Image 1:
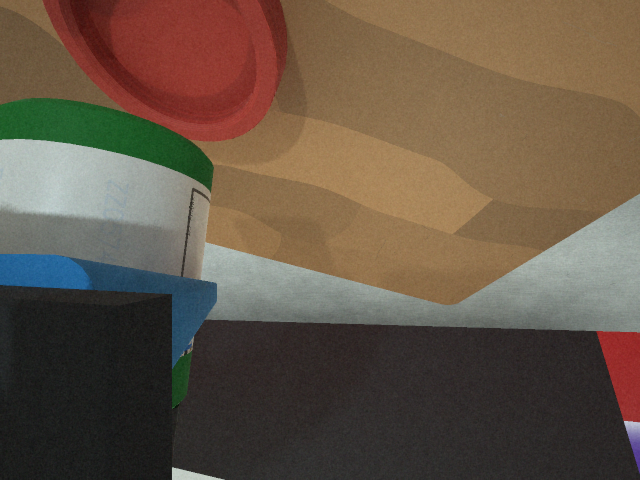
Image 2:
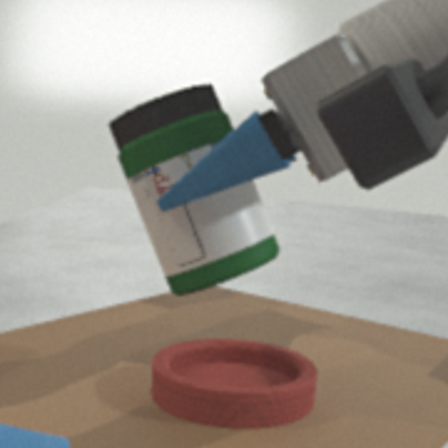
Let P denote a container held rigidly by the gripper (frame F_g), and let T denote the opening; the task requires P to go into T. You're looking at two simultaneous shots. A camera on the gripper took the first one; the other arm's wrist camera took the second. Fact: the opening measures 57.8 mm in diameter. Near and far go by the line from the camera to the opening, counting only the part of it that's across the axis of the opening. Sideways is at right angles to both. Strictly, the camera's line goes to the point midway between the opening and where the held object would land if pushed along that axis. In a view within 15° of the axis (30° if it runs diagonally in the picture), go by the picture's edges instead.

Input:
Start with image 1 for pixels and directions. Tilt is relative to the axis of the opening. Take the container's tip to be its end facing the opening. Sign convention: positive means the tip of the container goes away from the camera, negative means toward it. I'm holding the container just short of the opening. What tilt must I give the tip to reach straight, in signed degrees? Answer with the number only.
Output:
14.2
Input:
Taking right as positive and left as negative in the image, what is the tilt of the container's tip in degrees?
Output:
-21.8°
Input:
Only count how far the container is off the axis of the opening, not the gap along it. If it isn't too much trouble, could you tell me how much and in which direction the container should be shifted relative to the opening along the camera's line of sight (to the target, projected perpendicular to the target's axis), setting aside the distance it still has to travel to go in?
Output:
3.1 mm toward the camera
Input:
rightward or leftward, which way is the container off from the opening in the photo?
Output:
rightward
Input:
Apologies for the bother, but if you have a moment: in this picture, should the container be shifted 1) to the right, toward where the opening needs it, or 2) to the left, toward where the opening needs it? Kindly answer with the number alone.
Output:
2
